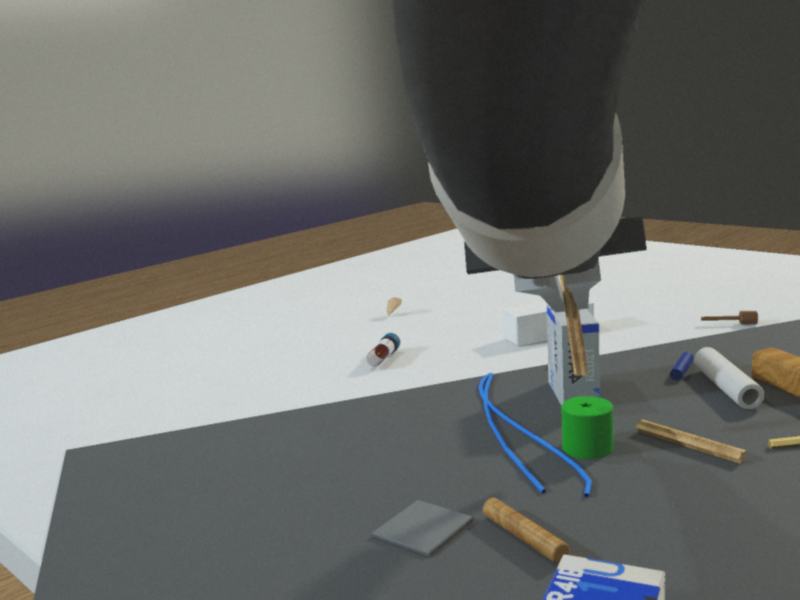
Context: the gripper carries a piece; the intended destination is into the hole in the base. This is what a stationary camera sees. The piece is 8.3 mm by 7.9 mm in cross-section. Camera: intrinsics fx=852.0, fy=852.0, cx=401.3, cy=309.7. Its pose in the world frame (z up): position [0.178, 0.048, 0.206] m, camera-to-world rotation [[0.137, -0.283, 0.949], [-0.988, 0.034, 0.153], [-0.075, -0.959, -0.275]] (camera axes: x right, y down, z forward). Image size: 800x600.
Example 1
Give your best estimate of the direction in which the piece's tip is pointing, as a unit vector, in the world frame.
[-0.02, -0.12, -0.99]
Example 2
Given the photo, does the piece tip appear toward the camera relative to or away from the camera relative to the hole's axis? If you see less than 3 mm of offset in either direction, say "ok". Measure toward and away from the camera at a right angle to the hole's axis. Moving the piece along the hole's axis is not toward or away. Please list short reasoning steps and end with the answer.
Tip at [581, 373], hole at [586, 405]
Gap along the axis ≈ 21.0 mm
Pushed straight in, it lands at [581, 405]
Its miss has a component of 0.7 px toward the camera
Scale that way ≈ 0.63 px/mm
Offset = 0.7 / 0.63 = 1.1 mm
So: ok
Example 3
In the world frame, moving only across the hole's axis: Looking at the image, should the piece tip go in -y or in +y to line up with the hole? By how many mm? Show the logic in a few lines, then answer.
Move right ≈ 2.7 mm, along [-0.06, -1.00, 0.00]
Move away from the camera ≈ 1.2 mm, along [1.00, -0.06, 0.00]
y: 2.7 × -1.0 + 1.2 × -0.06 = -2.8 mm
So: -y, 2.8 mm
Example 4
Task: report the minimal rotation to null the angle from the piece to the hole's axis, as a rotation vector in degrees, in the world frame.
[7, -1, 0]
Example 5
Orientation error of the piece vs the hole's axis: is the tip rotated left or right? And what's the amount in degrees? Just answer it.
Right, 7°
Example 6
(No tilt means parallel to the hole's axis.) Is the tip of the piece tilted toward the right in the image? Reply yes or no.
yes
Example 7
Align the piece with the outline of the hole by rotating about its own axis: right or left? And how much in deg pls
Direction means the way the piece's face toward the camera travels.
Unclear from this view: somewhere between 27° left and 6° right. I'd look again from closer, or from another side.
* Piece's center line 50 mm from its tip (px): [569, 294]
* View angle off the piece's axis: 70°
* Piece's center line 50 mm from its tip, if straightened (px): [579, 294]
